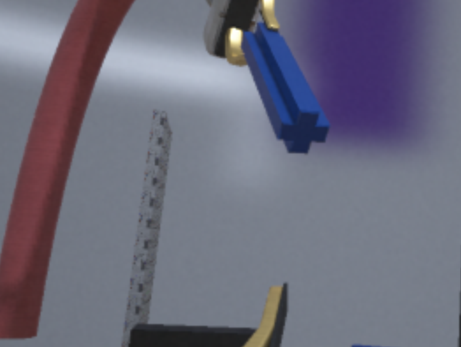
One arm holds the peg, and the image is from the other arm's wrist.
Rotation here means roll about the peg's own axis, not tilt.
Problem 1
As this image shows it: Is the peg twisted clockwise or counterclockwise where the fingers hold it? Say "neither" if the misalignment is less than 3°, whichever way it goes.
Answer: counterclockwise
